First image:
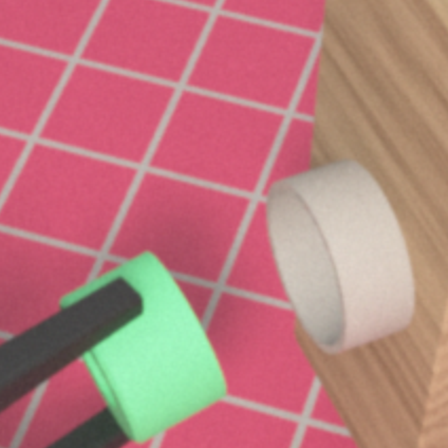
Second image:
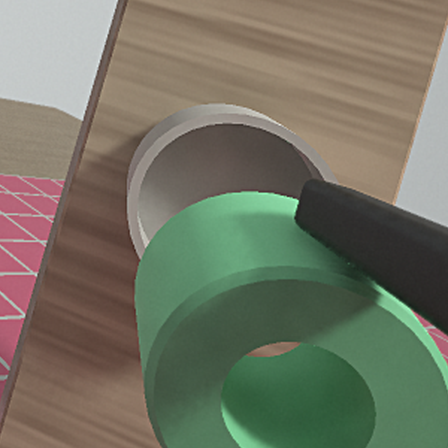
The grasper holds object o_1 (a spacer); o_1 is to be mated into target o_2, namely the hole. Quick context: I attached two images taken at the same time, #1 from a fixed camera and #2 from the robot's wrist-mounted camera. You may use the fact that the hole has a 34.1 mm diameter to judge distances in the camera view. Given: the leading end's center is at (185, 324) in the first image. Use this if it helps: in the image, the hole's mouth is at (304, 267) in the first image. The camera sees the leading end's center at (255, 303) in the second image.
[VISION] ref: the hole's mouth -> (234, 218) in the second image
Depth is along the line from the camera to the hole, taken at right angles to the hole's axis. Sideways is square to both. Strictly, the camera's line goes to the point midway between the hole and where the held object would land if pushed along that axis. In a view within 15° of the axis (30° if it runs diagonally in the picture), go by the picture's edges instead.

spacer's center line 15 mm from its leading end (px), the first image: (121, 359)
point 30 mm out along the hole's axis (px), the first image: (171, 313)
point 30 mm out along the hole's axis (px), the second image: (268, 276)
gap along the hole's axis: 27 mm
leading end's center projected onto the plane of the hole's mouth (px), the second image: (227, 245)
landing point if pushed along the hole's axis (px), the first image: (303, 283)
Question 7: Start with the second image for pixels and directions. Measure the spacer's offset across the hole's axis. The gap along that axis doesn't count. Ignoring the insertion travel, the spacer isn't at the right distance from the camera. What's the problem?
It's too far from the camera.
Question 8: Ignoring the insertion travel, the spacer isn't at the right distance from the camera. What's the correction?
Bring it closer to the camera.
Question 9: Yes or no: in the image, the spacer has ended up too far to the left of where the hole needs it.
Yes
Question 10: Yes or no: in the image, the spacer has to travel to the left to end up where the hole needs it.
No
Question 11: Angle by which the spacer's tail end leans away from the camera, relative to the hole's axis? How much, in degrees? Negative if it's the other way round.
11
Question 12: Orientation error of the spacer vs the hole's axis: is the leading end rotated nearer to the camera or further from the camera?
nearer
